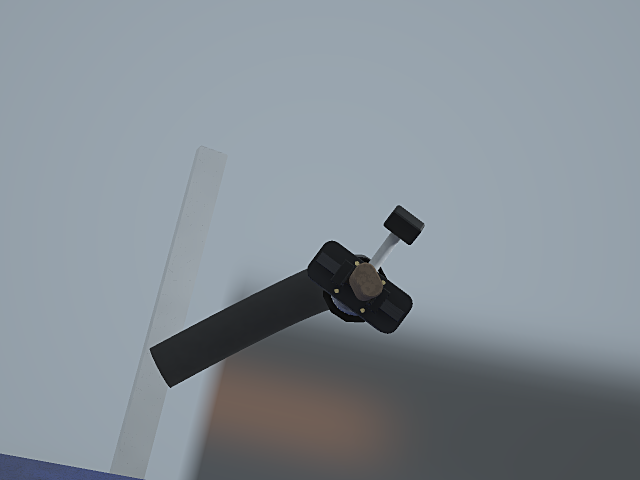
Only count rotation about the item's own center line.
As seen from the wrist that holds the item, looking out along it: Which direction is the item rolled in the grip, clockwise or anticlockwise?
Anticlockwise
